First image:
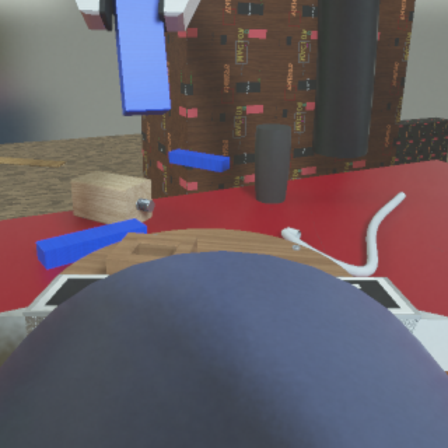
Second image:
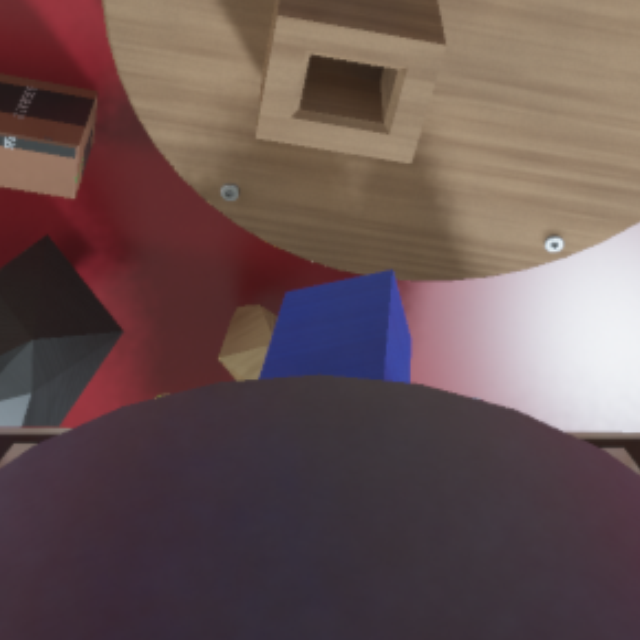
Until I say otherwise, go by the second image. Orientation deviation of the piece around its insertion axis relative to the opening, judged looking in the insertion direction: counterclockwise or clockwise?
counterclockwise
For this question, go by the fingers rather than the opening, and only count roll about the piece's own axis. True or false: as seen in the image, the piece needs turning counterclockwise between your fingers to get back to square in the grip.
False
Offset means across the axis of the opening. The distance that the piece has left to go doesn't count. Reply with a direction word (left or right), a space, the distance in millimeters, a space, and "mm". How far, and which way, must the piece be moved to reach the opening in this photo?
right 0.9 mm
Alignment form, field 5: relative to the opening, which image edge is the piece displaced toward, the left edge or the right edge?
Left edge
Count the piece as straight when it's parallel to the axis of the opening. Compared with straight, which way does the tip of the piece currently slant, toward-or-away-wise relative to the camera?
Away from the camera
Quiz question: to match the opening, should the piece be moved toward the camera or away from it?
Toward it
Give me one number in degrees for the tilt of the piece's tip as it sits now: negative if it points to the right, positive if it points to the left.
-4.7°
